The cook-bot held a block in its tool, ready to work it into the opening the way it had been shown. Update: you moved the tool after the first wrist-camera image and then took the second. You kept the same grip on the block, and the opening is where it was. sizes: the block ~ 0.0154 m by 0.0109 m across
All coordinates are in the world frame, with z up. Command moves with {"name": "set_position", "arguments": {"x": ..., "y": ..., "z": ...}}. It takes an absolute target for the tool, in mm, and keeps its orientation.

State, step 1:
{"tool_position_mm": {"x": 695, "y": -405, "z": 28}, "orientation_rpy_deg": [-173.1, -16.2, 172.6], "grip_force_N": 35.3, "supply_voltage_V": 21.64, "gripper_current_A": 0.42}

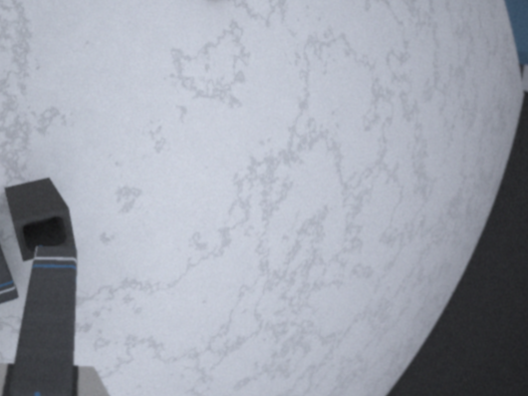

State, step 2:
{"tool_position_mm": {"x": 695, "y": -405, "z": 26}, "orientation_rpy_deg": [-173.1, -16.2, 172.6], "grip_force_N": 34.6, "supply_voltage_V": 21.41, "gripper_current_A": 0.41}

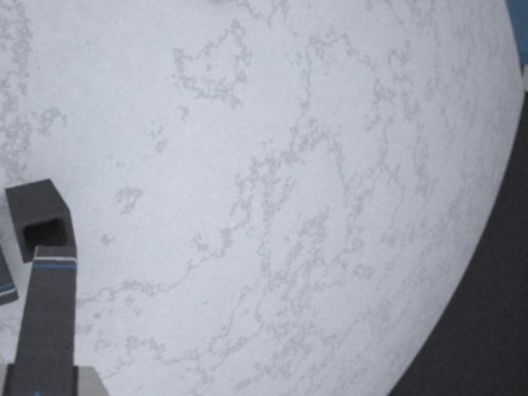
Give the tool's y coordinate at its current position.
-405 mm
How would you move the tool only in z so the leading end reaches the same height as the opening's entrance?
{"name": "set_position", "arguments": {"x": 695, "y": -405, "z": 0}}
